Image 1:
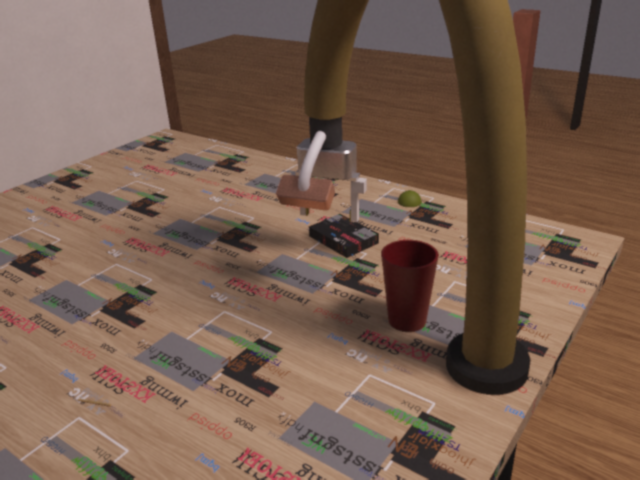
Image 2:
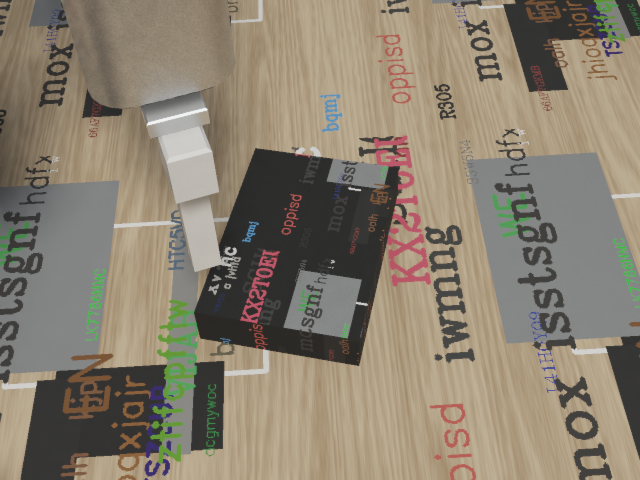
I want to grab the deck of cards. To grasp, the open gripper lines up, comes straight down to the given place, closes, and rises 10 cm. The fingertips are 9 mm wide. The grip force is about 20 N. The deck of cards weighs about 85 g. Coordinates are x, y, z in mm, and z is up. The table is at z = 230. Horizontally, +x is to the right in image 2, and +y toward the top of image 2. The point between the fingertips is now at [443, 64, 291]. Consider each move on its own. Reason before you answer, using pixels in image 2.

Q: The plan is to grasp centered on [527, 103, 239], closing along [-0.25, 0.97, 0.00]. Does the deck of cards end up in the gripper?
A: Open fingertips: [375, 144] and [421, 248]
Their height above the table: 9 mm
Way in: clear.
The fingers overlap it by 9 mm from their tips.
They meet a corner or a slope.
That's too steep for friction to hold.
Answer: No.

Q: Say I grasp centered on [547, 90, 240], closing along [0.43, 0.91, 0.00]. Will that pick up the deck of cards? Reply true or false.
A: Open fingertips: [418, 267] and [470, 163]
Their height above the table: 10 mm
Way in: clear.
Between the pads: nothing. They close 12 mm to the side of it.
Answer: false
